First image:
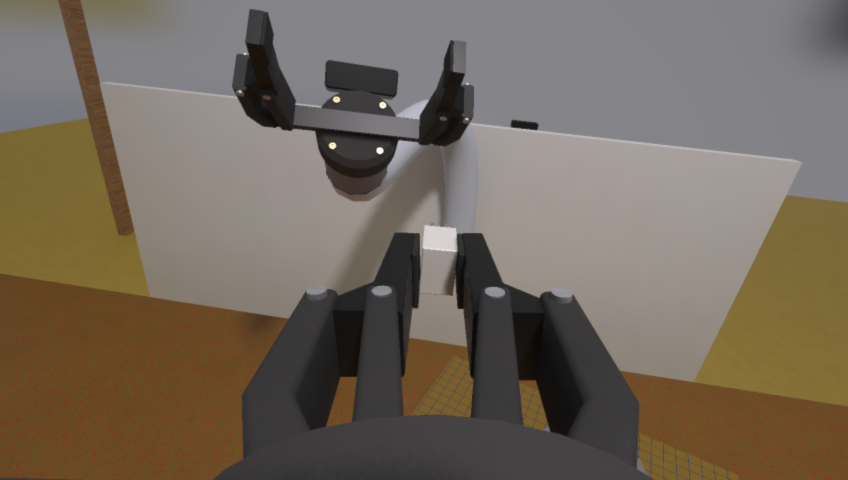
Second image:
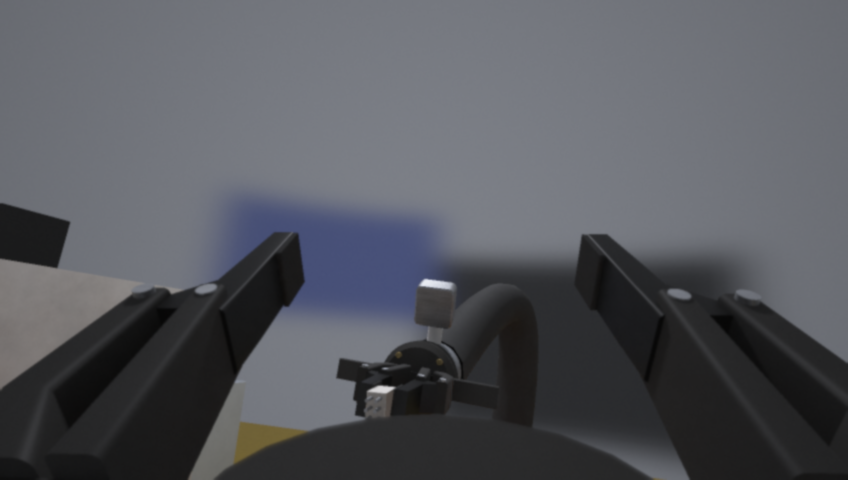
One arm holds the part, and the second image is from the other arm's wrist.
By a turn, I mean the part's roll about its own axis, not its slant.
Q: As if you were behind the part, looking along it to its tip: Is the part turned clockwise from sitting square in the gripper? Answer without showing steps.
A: Yes
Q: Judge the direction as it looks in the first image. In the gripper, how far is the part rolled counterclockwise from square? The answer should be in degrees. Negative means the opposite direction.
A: -5
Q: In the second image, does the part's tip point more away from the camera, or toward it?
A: Toward
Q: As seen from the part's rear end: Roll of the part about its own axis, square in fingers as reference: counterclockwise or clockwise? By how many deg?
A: 5° clockwise
